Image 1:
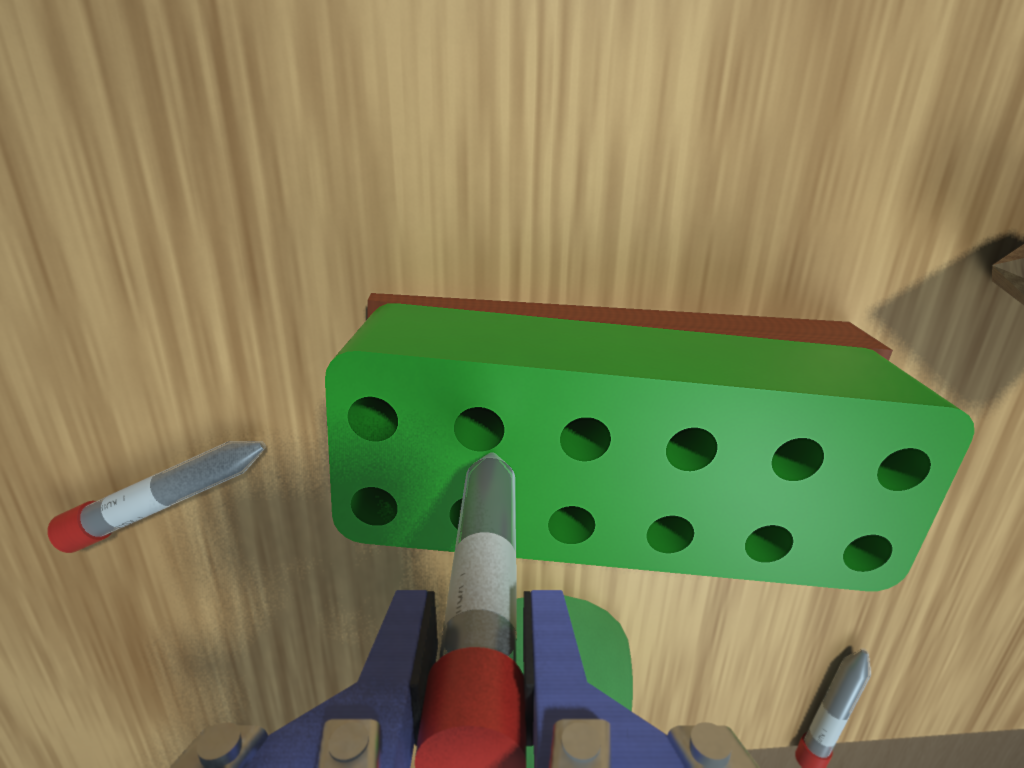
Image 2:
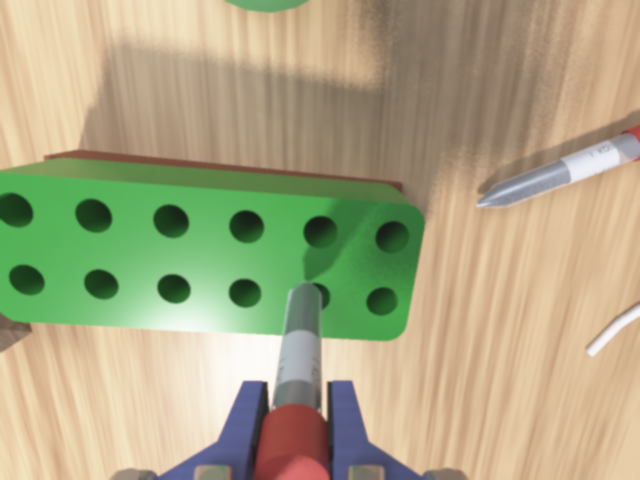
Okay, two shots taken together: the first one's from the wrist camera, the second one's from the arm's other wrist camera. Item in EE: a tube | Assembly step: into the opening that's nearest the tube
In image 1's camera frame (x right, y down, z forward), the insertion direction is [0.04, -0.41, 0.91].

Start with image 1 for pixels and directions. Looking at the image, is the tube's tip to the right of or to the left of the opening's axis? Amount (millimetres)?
Right, 4.5 mm

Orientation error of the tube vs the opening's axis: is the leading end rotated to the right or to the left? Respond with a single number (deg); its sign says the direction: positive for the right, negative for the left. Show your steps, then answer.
Leading end at [491, 457]
50 mm back along its center line: [482, 594]
If it were straight, that would be at [472, 603]
The difference has a component of 8.4 px to the right
At about 5.48 px/mm, that's 8.4 / 5.48 = 1.5 mm
Its tail end leans asin(1.5 / 50) = 2° that way, so its leading end points to the left
Answer: -2

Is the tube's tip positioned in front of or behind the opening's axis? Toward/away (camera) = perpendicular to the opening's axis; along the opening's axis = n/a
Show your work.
Image 1: leading end at [491, 457], opening at [479, 429]
Image 2: leading end at [305, 283], opening at [314, 297]
Let g be the gap along the axis, d the offset away from image 1's camera, and s the offset to the right in image 1
s ≈ 4.5 mm
In image 1 it looks 6.6 mm out along the axis: 0.5 g + 0.87 d - 0.03 s = 6.6
In image 2 it looks -5.7 mm out along the axis: 0.47 g - 0.87 d - 0.17 s = -5.7
Solving: g = 1.9 mm, d = 6.7 mm
Answer: Behind

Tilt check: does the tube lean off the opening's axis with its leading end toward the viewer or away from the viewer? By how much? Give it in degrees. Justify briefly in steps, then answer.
If it were straight, the tube would be seen about 32° from end-on
It's seen about 30° from end-on
Its tail end leans 32 - 30 = 2° toward the viewer, so its leading end points away from the viewer
Answer: Away, 2 degrees
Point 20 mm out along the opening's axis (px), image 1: [471, 472]
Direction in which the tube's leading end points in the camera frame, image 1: [0.00, -0.37, 0.93]
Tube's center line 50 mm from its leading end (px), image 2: [299, 371]
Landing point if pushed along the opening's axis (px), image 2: [305, 281]
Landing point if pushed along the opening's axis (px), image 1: [492, 453]
